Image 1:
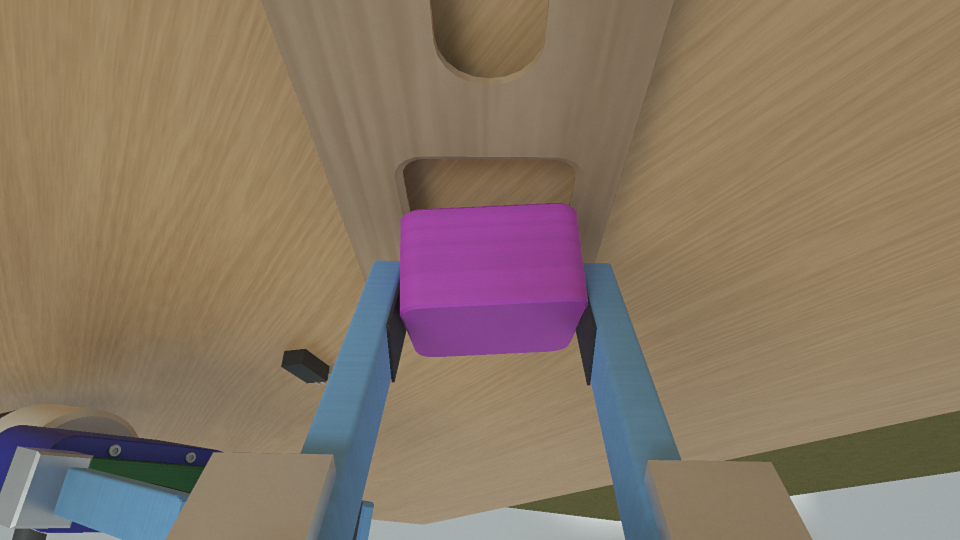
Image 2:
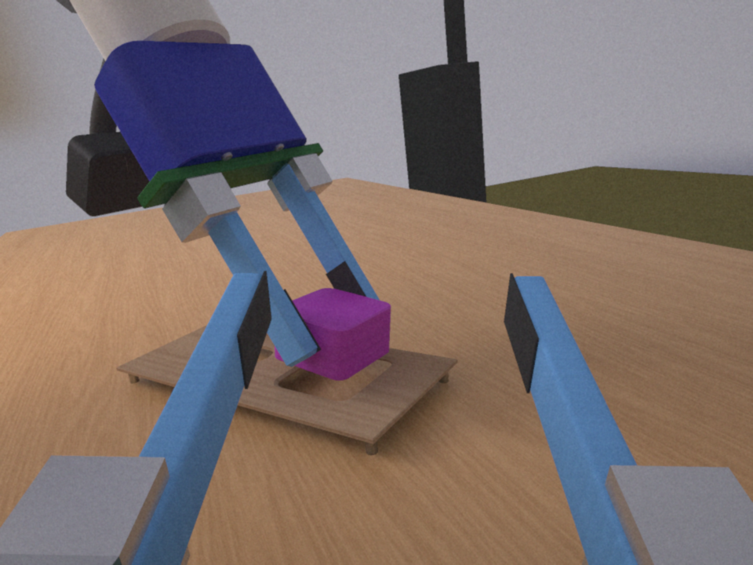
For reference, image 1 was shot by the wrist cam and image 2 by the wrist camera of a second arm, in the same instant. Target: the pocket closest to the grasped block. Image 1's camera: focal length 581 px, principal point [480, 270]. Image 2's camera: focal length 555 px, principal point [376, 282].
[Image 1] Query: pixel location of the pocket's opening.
[488, 215]
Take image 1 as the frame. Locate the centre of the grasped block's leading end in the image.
[488, 244]
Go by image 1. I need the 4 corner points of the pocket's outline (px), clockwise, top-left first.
[399, 161], [579, 163], [559, 258], [417, 256]
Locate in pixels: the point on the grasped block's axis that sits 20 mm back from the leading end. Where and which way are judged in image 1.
[492, 314]
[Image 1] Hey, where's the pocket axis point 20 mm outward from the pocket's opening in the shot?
[487, 277]
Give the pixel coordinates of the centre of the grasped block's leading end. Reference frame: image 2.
[333, 354]
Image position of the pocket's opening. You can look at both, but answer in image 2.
[335, 371]
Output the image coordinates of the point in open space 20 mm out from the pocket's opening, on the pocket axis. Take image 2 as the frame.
[330, 334]
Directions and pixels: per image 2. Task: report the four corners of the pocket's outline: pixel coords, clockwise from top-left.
[272, 383], [328, 347], [396, 359], [344, 401]
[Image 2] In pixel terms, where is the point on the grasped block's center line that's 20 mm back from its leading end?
[333, 316]
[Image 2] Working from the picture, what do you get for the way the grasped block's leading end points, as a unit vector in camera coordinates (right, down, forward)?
[-0.03, 0.95, 0.31]
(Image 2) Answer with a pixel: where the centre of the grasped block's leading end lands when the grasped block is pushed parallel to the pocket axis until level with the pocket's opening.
[335, 371]
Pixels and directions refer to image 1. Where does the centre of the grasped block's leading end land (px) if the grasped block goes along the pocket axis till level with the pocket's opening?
[488, 215]
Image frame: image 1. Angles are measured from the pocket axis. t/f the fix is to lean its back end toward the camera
true
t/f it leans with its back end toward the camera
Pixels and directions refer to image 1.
false
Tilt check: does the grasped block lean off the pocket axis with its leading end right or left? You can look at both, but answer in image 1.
left
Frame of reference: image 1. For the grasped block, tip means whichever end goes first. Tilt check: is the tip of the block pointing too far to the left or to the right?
left
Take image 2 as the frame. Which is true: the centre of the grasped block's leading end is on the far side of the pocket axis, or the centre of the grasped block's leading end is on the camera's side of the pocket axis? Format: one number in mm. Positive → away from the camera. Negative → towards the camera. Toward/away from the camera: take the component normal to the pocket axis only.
0
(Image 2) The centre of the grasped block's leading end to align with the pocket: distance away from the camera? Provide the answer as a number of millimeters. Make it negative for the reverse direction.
0
